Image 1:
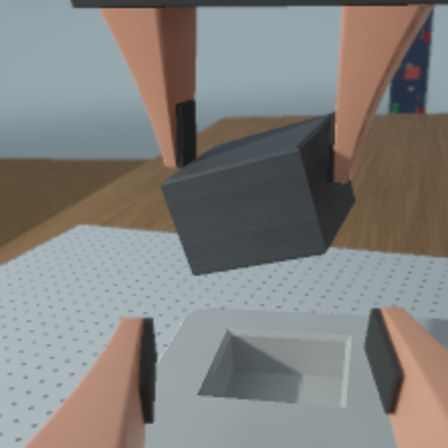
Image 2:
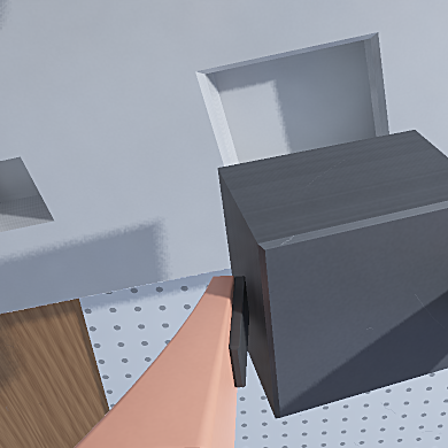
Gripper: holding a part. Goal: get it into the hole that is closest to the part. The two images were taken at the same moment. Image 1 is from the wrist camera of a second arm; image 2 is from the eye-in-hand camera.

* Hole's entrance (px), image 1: (279, 363)
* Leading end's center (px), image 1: (277, 239)
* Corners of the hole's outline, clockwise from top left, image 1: (231, 330), (346, 337), (339, 403), (203, 392)
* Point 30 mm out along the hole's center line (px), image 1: (278, 280)
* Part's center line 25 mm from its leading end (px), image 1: (254, 160)
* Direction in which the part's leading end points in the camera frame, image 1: [0.32, 0.87, 0.37]
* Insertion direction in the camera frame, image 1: [0.07, 0.89, 0.44]
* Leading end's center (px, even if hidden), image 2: (321, 233)
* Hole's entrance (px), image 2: (303, 134)
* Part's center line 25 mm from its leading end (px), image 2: (367, 301)
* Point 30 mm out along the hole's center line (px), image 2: (313, 195)
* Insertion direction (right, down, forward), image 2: [-0.08, -0.63, 0.77]
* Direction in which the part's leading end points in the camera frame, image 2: [-0.33, -0.56, 0.76]
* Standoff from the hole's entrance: 43 mm
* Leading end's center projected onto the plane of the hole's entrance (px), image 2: (304, 139)
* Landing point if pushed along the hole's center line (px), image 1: (279, 361)
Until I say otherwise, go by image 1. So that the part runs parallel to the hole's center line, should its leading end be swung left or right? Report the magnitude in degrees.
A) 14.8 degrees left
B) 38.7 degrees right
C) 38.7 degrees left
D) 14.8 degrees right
A
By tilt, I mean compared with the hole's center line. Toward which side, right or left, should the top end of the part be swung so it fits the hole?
right
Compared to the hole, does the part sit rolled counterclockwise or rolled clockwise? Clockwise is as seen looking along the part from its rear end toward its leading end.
Clockwise
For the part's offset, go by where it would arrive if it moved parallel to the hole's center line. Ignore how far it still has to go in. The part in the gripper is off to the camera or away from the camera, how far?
Away from the camera, 1 mm.
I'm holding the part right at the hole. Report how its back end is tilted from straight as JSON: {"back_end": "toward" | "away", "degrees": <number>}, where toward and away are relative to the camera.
{"back_end": "away", "degrees": 1.9}
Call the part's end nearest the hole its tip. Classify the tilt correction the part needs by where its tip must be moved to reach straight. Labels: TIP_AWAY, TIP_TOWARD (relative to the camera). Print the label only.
TIP_AWAY
